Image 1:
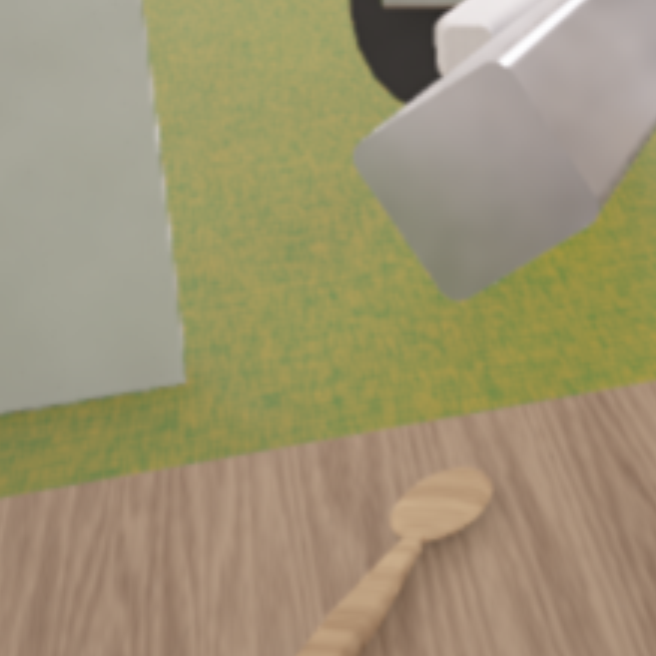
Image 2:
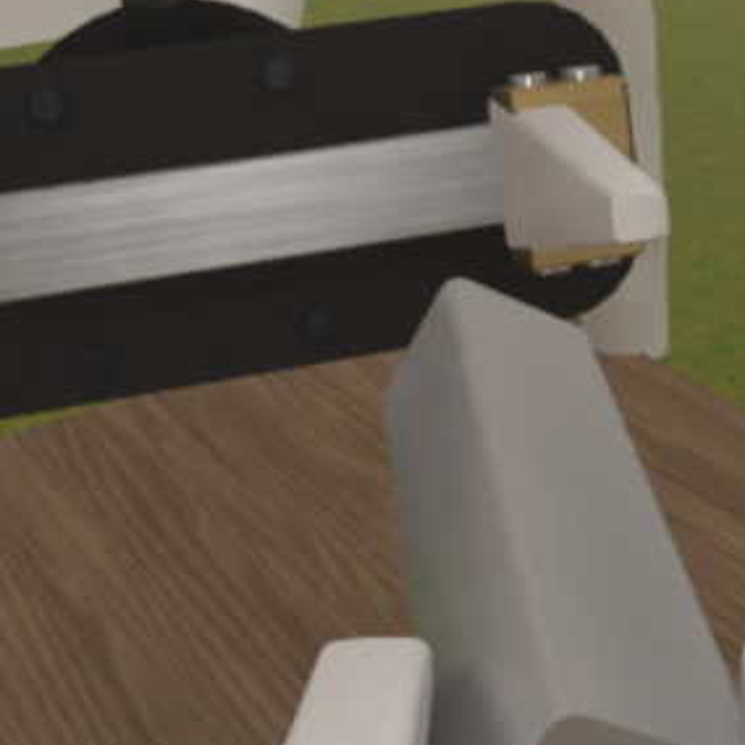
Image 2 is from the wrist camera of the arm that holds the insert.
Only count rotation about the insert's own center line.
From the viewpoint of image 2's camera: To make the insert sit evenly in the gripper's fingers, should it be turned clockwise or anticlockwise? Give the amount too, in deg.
29° anticlockwise
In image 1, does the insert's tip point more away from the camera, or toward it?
Toward
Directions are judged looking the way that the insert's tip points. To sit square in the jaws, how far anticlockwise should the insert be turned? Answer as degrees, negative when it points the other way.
29
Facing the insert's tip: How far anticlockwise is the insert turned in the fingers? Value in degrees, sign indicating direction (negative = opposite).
29
